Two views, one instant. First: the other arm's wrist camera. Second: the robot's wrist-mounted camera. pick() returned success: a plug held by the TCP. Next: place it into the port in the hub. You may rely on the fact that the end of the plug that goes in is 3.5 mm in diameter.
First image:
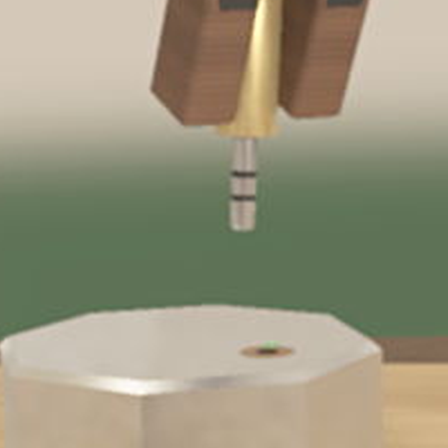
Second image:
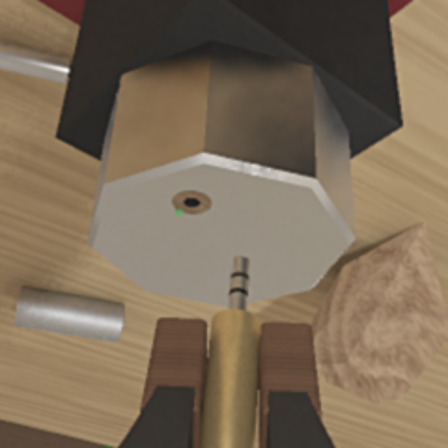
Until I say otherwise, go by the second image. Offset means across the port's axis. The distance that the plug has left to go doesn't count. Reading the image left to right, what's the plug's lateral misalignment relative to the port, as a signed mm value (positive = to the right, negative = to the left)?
+10.7 mm
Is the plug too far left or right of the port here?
right
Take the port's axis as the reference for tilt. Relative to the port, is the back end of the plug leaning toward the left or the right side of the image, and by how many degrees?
Toward the left side, 2 degrees
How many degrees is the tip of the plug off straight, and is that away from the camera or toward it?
4°, away from the camera
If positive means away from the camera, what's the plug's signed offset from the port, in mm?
-12.9 mm
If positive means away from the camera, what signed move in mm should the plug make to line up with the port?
+12.9 mm
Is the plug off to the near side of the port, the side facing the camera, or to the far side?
near
